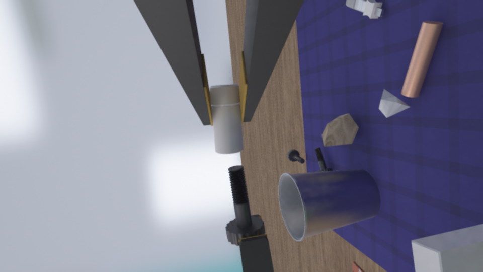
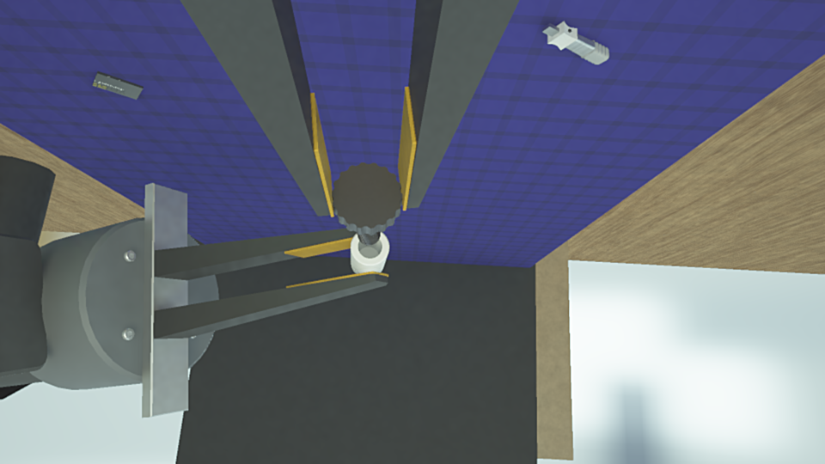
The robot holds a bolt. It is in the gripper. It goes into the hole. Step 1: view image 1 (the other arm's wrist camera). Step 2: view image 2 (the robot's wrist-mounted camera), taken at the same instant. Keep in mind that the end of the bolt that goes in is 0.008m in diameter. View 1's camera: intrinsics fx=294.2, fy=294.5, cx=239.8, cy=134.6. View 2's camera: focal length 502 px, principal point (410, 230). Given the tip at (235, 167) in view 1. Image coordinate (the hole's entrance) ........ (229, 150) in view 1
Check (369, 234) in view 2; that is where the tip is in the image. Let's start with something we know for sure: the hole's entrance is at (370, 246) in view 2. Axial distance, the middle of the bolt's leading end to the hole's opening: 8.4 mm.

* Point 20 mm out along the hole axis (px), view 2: (372, 232)
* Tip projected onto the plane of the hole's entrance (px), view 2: (368, 240)

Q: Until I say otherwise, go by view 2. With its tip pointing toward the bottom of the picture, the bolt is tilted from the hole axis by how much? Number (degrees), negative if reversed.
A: 4
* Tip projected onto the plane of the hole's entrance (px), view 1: (234, 150)
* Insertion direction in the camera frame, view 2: [-0.11, 0.24, 0.96]

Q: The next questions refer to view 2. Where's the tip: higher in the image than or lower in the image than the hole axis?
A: Higher

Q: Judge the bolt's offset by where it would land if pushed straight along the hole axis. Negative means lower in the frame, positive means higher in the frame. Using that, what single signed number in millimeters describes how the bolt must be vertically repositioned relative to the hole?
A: -2.3 mm

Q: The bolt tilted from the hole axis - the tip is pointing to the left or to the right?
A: Right

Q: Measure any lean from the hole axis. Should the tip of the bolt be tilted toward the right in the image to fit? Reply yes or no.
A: no
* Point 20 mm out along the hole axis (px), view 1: (232, 190)
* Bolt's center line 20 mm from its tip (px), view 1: (241, 206)
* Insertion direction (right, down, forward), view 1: [-0.07, -0.98, -0.20]
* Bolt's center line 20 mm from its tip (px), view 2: (368, 214)

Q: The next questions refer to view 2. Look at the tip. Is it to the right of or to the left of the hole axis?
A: Left

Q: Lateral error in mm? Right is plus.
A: -0.6 mm

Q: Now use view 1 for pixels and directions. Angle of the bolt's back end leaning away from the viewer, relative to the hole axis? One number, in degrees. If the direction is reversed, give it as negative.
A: -2

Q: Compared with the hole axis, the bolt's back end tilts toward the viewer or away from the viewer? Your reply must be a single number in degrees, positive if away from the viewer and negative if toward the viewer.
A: -2
